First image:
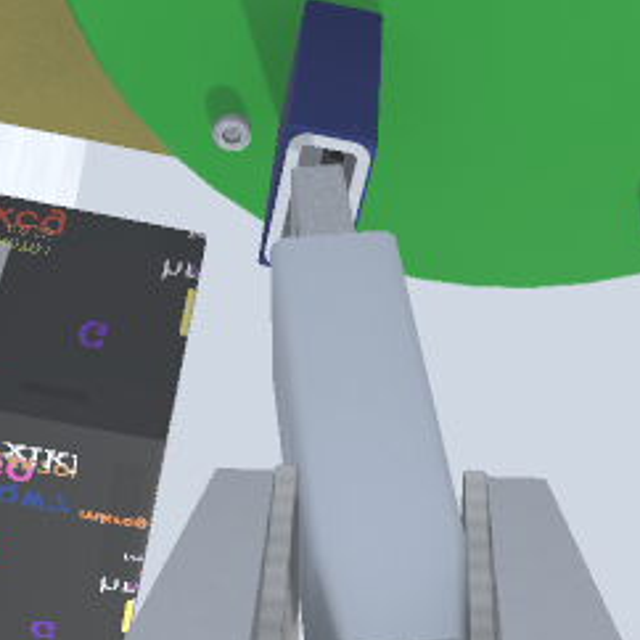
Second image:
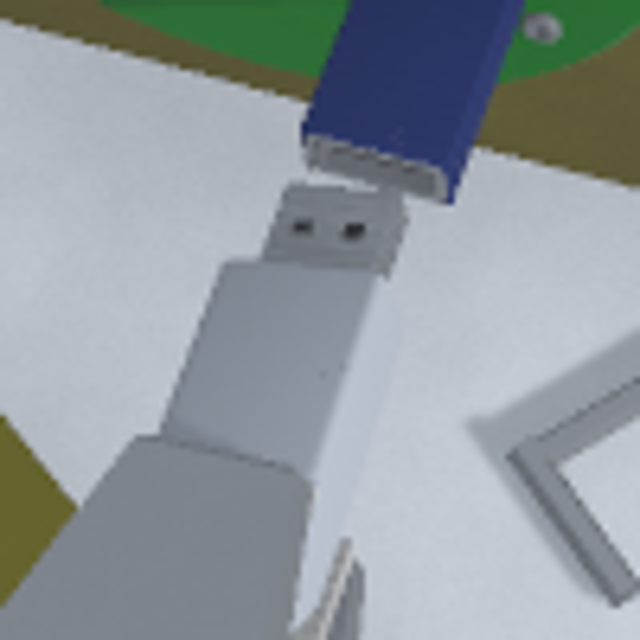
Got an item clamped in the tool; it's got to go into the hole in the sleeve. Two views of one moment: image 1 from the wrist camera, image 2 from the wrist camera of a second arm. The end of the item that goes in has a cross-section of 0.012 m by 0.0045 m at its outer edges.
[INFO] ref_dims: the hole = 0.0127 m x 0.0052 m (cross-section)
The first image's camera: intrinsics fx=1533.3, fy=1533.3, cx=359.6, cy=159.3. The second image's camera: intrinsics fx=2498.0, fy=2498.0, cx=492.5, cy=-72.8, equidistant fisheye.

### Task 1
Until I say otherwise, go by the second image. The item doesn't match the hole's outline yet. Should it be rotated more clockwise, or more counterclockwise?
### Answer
It should be rotated more clockwise.
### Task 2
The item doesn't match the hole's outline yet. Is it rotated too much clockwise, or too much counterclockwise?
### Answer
It's rotated too much counterclockwise.
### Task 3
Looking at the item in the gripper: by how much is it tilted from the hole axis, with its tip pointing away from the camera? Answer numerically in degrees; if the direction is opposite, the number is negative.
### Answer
11
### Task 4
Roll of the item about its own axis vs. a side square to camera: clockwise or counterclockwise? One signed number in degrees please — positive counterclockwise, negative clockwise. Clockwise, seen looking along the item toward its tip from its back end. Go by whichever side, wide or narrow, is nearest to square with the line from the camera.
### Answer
24
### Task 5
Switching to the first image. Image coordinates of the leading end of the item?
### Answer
x=316, y=218
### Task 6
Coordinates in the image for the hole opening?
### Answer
x=316, y=206
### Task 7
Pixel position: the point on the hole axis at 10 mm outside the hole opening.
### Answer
x=310, y=269
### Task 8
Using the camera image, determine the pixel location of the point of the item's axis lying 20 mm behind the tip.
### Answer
x=343, y=377
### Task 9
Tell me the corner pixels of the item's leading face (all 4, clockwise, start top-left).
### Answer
x=290, y=165, x=342, y=162, x=340, y=267, x=291, y=271
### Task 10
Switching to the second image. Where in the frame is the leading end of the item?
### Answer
x=348, y=200
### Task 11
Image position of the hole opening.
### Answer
x=375, y=169
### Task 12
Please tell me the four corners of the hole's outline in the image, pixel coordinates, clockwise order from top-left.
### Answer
x=313, y=140, x=434, y=172, x=436, y=197, x=317, y=165
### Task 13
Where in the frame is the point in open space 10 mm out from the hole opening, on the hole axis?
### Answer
x=342, y=254
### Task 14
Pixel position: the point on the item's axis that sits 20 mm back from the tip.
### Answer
x=292, y=361
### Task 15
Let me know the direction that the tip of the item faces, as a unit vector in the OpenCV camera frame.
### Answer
[0.23, -0.69, 0.69]
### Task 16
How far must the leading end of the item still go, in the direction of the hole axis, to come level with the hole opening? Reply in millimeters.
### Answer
4.1 mm
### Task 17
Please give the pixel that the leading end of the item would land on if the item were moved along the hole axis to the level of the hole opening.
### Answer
x=361, y=165
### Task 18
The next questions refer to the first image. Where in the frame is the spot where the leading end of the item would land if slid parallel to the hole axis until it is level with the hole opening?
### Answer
x=318, y=193
